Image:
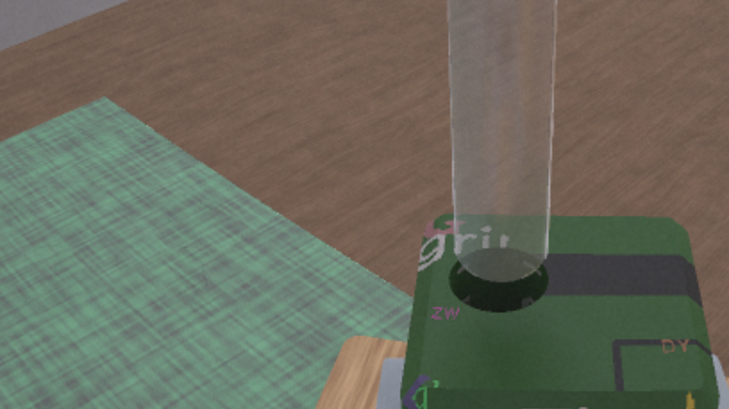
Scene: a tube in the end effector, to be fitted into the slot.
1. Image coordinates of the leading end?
(501, 254)
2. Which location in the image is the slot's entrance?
(498, 278)
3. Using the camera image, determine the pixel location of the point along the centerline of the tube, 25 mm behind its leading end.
(502, 61)
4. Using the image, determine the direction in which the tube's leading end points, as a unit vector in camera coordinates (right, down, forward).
[0.00, 0.87, 0.49]
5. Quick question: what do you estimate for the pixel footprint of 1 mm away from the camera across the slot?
5.3
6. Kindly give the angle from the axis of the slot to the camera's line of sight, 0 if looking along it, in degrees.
49°
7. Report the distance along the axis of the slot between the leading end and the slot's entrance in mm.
8.6 mm
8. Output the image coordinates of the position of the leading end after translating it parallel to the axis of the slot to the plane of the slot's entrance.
(500, 308)
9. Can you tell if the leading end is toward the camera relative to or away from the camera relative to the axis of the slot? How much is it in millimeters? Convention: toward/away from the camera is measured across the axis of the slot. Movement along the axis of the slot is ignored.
Toward, 5.5 mm
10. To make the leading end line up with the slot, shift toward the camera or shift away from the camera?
Away
